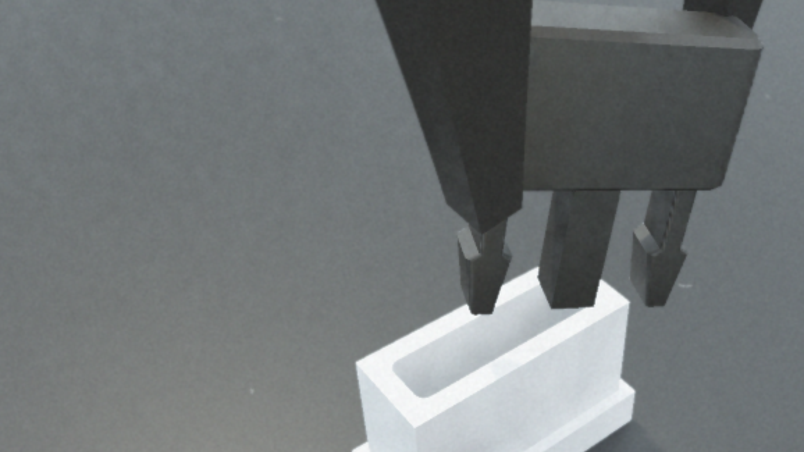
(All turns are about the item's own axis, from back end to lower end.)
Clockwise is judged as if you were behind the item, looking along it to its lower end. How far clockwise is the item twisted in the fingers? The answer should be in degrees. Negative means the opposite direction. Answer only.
27
